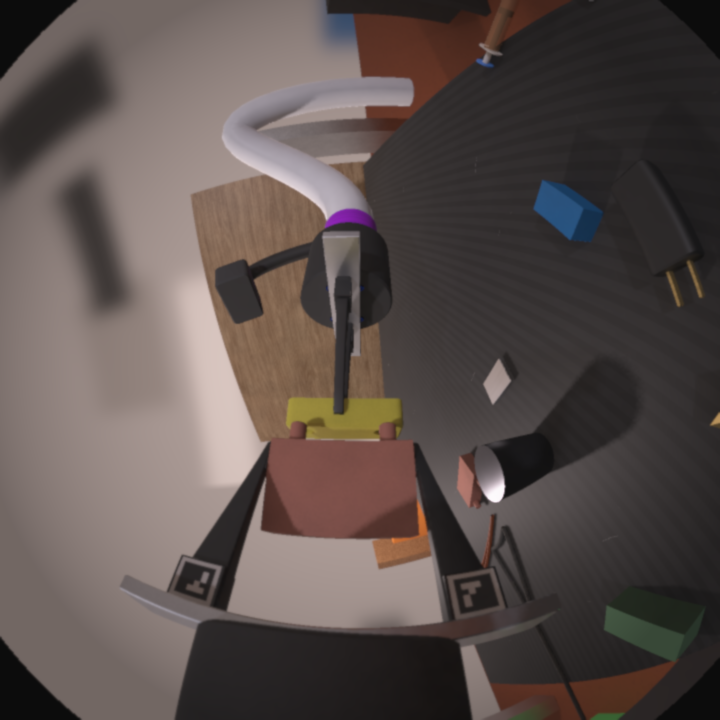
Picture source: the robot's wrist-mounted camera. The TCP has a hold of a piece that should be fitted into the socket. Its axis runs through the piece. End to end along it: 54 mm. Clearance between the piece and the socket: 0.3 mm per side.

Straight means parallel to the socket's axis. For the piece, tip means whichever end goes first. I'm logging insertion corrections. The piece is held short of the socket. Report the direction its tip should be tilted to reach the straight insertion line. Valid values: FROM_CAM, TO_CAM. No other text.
TO_CAM
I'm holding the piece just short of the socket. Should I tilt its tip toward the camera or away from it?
Toward the camera.
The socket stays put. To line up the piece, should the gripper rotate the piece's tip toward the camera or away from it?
Rotate the tip 7° toward the camera.
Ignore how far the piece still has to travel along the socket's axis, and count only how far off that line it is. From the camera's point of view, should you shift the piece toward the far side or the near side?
The far side
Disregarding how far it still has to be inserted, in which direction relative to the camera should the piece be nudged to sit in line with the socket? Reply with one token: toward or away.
away
